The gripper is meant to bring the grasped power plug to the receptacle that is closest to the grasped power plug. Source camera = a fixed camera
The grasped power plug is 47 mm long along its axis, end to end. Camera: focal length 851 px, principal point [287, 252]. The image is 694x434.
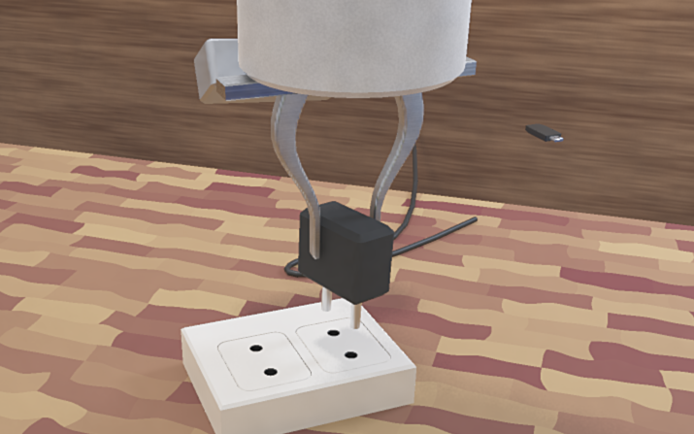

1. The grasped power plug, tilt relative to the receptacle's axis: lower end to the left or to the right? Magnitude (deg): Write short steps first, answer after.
Lower end at [340, 318]
30 mm back along its center line: [344, 255]
If it were straight, that would be at [342, 256]
The difference has a component of 1.8 px to the right
At about 2.41 px/mm, that's 1.8 / 2.41 = 0.7 mm
Its top leans asin(0.7 / 30) = 1° that way, so its lower end points to the left
So: left, 1 degree
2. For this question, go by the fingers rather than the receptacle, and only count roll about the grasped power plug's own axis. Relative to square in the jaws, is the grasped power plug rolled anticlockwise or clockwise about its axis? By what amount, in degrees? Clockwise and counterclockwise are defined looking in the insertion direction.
anticlockwise, 17 degrees
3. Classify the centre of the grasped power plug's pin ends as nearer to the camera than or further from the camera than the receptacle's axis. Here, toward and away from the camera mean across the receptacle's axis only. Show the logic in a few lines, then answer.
Lower end at [340, 318], receptacle at [342, 343]
Gap along the axis ≈ 11.1 mm
Pushed straight in, it lands at [339, 340]
Its miss has a component of 2.9 px further from the camera
Scale that way ≈ 1.24 px/mm
Offset = 2.9 / 1.24 = 2.3 mm
So: further
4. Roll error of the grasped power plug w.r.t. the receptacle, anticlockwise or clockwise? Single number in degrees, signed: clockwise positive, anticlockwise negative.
-17
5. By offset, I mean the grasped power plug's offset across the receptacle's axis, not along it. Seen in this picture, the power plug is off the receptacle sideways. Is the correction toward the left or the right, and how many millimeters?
Toward the right, 1.1 mm
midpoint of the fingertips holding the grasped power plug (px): [344, 252]
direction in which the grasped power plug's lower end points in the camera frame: [-0.03, 0.91, 0.41]
